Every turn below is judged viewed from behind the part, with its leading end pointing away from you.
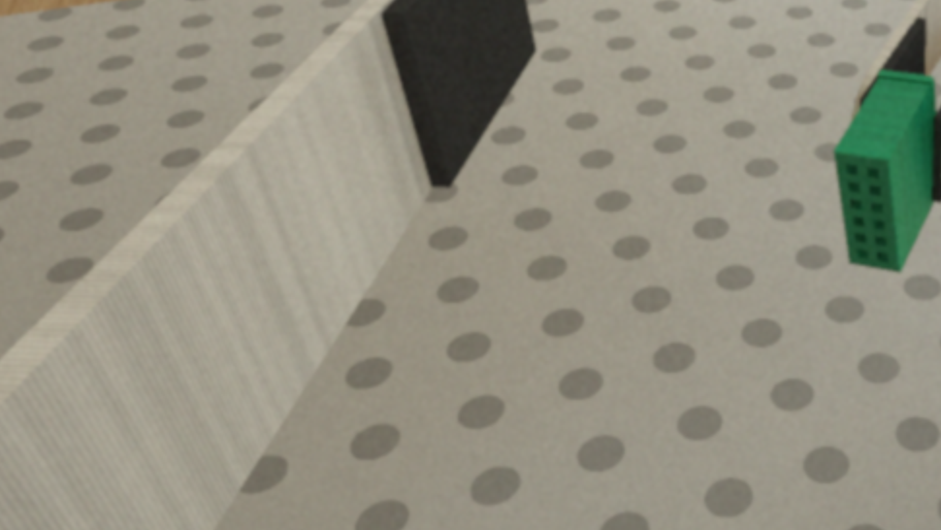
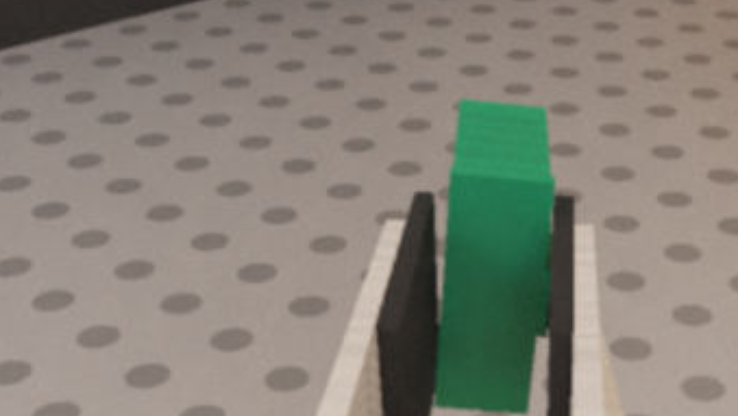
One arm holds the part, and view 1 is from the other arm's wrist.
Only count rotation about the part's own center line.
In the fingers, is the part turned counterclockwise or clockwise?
clockwise
